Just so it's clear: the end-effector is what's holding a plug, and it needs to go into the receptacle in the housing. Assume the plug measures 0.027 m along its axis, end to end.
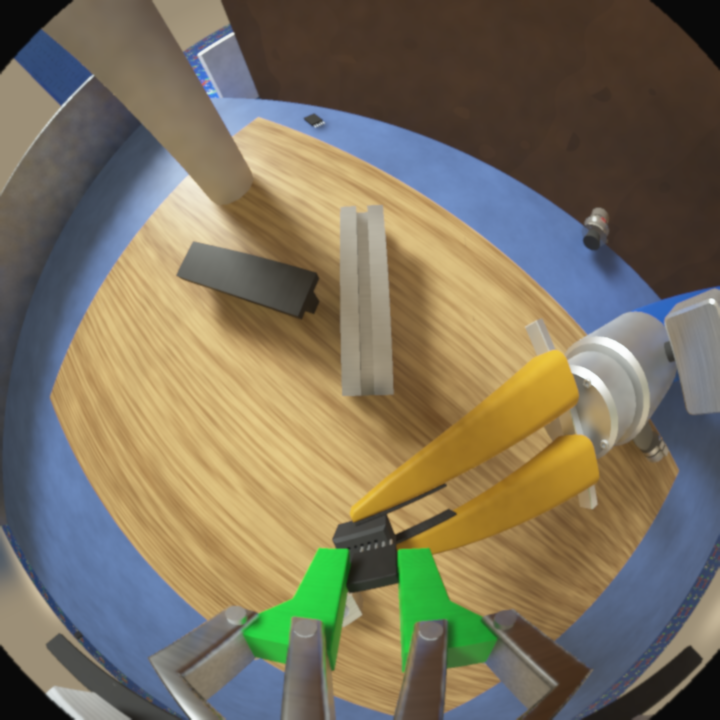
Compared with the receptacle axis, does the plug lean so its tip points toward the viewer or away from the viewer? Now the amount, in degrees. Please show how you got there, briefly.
If it were straight, the plug would be seen about 28° from end-on
It's seen about 25° from end-on
Its back end leans 28 - 25 = 3° toward the viewer, so its tip points away from the viewer
Answer: 3 degrees away
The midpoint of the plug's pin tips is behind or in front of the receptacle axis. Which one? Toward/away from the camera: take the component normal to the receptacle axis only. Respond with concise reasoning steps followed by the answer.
Tip at (376, 544), receptacle at (362, 545)
Gap along the axis ≈ 2.2 mm
Pushed straight in, it lands at (376, 541)
Its miss has a component of 4.9 px toward the viewer
Scale that way ≈ 2.37 px/mm
Offset = 4.9 / 2.37 = 2.1 mm
Answer: in front
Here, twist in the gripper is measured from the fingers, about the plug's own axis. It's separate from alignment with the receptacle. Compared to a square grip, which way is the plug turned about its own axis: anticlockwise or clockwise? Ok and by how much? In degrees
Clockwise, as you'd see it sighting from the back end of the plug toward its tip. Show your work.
Across its tip, its midline runs from (361, 548) to (392, 540)
Square in the fingers, that would run from (360, 544) to (393, 544)
So it's rolled about 17° anticlockwise
Answer: 17 degrees anticlockwise
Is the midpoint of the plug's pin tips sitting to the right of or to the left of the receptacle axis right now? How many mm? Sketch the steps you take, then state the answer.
Tip at (376, 544), receptacle at (362, 545)
Gap along the axis ≈ 2.2 mm
Pushed straight in, it lands at (376, 541)
Its miss has a component of 13.9 px to the right
Scale that way ≈ 2.86 px/mm
Offset = 13.9 / 2.86 = 4.9 mm
Answer: 4.9 mm right
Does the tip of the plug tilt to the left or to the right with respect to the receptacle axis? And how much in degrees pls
1 degree right
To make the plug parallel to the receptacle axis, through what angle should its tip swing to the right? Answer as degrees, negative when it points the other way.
-1
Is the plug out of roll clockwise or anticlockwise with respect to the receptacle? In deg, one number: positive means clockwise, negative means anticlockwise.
2
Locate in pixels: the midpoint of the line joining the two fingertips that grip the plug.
(373, 562)
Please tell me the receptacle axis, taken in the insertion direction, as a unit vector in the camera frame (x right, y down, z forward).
[0.08, 0.16, 0.98]
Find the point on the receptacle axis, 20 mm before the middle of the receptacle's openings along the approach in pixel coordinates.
(357, 574)
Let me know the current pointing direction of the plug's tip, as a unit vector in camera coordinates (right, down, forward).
[0.09, 0.20, 0.97]
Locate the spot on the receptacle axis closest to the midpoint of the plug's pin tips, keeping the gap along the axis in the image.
(362, 548)
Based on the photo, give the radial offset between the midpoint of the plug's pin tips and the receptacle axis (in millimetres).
5.3
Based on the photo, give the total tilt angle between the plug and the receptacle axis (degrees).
3
